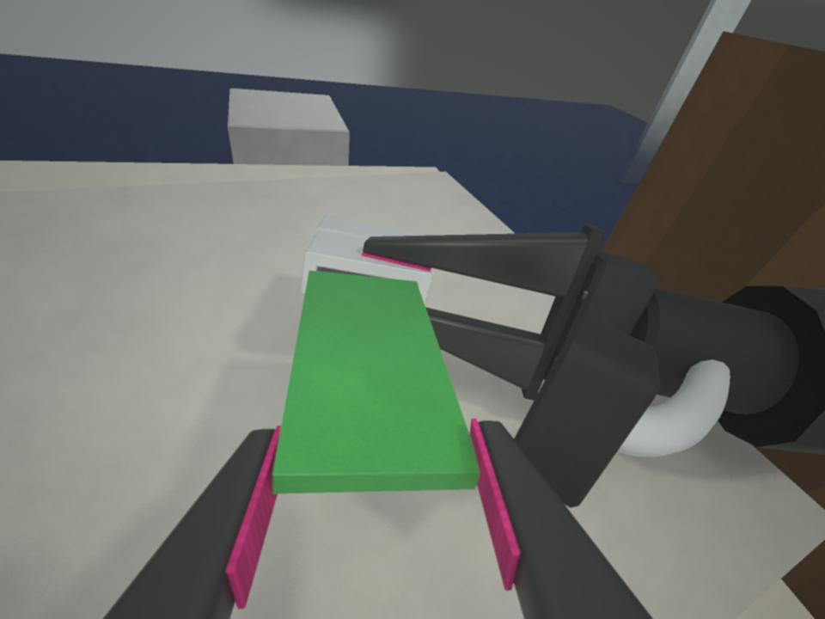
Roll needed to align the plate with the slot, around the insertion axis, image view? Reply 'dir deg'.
cw 1.9
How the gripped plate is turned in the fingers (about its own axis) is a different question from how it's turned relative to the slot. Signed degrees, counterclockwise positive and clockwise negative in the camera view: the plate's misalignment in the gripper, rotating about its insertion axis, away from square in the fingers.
-9.4°
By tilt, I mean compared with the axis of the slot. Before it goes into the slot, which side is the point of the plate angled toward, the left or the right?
It's angled toward the left.
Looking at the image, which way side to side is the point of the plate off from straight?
Left
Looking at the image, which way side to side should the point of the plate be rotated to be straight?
Right
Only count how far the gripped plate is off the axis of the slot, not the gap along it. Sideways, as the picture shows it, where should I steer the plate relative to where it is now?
Further right
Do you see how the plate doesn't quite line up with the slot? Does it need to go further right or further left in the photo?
It needs to go further right.
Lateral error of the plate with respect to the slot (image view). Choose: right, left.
Left
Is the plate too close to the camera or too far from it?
Too close
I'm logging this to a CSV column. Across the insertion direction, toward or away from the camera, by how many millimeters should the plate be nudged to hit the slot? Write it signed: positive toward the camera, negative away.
-6.2
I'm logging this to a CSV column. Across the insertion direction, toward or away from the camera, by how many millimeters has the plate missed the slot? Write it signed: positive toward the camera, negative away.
6.2
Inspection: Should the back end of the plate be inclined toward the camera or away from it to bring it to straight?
The back end should be inclined 5.3° toward the camera.
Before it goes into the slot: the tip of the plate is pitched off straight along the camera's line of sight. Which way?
Toward the lens
